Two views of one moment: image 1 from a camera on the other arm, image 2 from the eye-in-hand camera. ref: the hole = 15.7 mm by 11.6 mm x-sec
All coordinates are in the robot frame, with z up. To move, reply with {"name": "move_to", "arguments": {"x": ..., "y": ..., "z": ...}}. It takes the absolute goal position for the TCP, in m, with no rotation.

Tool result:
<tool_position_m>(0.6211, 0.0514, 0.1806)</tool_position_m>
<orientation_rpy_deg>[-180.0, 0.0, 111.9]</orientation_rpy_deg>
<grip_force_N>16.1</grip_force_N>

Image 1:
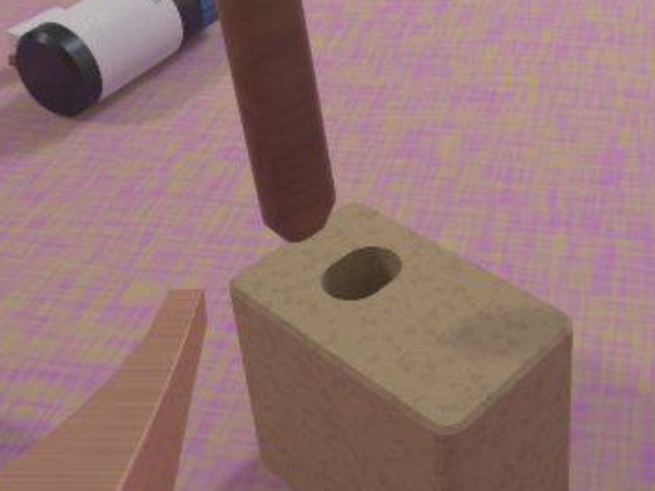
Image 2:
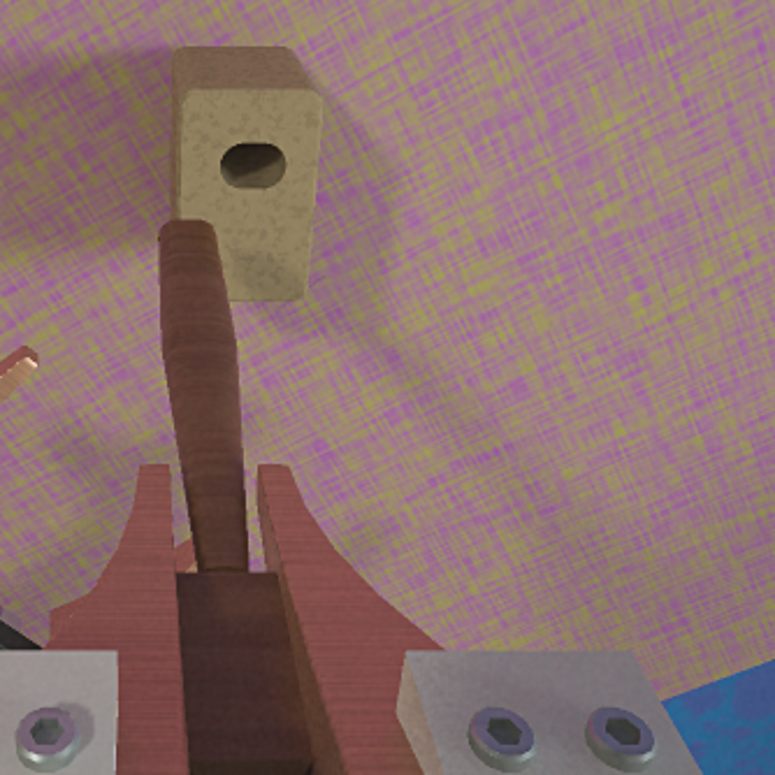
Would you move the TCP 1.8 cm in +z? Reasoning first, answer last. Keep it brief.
Now at (0.6211, 0.0514, 0.1806)
Move by (0.0000, 0.0000, 0.0180)
x: 0.6211 + 0.0000 = 0.6211
y: 0.0514 + 0.0000 = 0.0514
z: 0.1806 + 0.0180 = 0.1986
Final answer: {"name": "move_to", "arguments": {"x": 0.6211, "y": 0.0514, "z": 0.1986}}
